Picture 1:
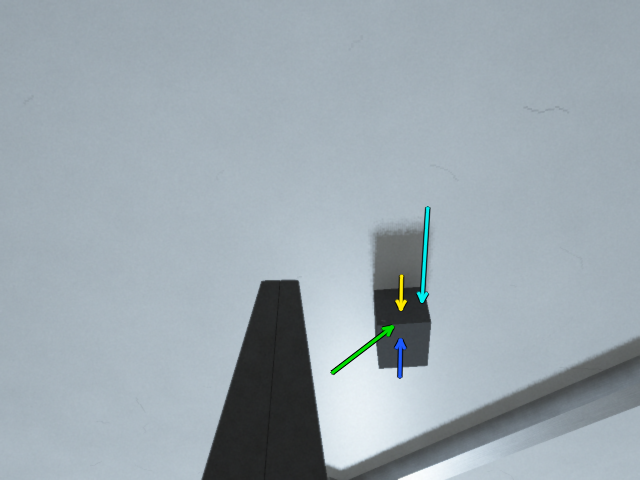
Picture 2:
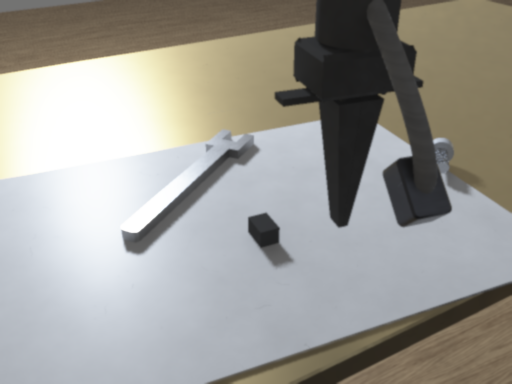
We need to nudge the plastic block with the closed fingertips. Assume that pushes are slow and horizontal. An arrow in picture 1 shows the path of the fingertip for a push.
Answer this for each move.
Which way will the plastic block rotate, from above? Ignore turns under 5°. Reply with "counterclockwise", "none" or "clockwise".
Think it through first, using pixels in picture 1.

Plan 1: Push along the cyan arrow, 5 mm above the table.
Center of mass: [400, 328]
Path: [427, 208] to [422, 301]
Looking along the push, its line passes 9 mm left of the center of mass.
Pushing on the left turns it clockwise.
Answer: clockwise
